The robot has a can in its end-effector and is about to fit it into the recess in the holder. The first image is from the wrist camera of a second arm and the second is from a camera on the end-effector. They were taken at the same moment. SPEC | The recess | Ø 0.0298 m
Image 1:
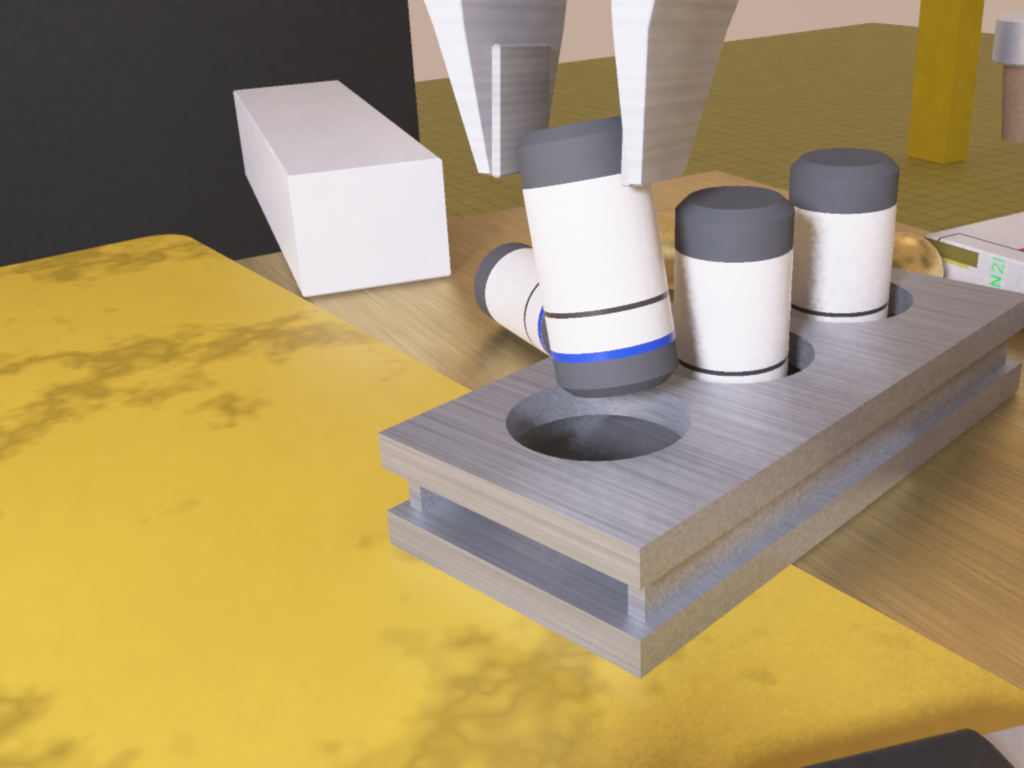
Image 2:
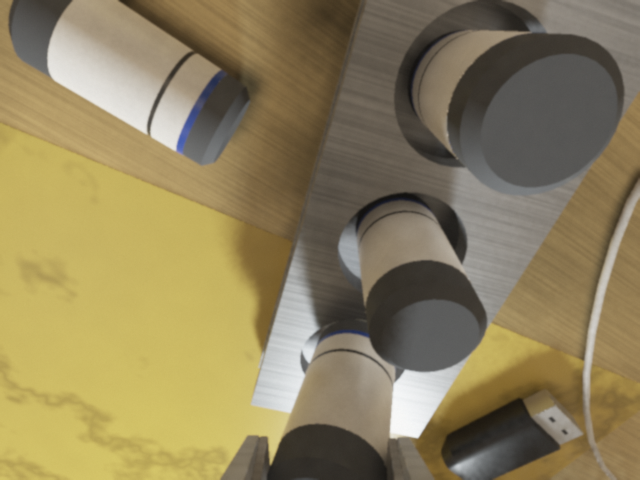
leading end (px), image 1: (619, 384)
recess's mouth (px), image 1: (598, 418)
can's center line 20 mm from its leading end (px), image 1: (600, 265)
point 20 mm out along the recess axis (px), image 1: (595, 300)
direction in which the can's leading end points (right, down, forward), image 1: [0.18, 0.96, 0.21]
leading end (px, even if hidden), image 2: (356, 348)
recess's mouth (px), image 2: (353, 361)
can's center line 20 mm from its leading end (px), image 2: (343, 407)
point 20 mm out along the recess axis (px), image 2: (358, 426)
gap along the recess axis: 3 mm
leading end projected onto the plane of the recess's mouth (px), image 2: (356, 340)
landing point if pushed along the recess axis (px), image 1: (619, 400)

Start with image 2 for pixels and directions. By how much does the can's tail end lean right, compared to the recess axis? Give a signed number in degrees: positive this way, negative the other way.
-11

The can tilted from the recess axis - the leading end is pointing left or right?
right

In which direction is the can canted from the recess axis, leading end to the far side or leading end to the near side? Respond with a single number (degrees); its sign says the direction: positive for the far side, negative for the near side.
8

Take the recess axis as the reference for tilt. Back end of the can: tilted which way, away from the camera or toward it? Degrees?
Toward the camera, 8°

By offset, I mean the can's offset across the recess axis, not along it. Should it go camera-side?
No.

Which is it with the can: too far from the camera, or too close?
Too close to the camera, 8 mm.

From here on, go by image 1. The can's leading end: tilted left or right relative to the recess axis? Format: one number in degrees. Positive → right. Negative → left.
8

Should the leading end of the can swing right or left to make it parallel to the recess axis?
left
